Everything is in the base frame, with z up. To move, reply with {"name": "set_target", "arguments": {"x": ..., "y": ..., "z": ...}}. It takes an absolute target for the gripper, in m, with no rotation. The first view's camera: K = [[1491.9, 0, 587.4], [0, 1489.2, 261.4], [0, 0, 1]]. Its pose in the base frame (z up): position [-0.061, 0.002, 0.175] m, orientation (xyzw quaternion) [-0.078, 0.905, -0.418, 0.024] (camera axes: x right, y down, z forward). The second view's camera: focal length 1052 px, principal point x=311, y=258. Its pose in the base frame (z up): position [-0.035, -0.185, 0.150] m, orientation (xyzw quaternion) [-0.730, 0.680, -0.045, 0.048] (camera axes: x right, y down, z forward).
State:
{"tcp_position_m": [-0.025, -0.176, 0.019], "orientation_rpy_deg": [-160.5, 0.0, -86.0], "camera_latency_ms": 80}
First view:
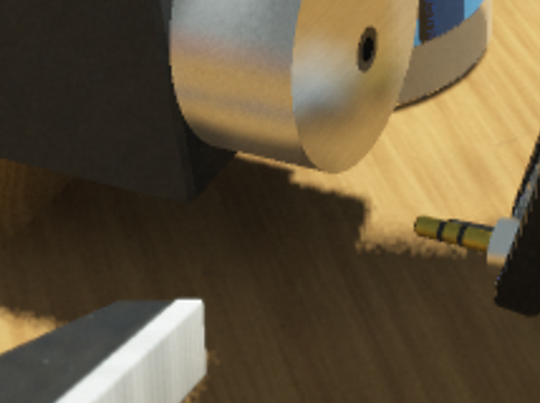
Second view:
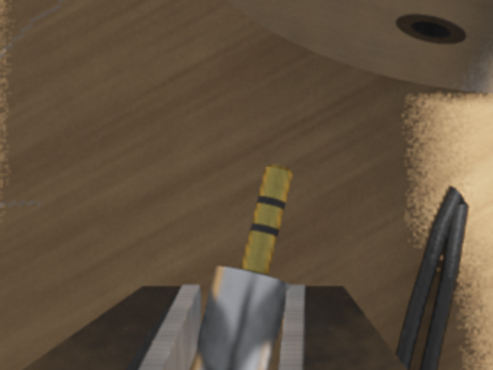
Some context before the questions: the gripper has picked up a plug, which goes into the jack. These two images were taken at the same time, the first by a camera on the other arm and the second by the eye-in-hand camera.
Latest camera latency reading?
80 ms
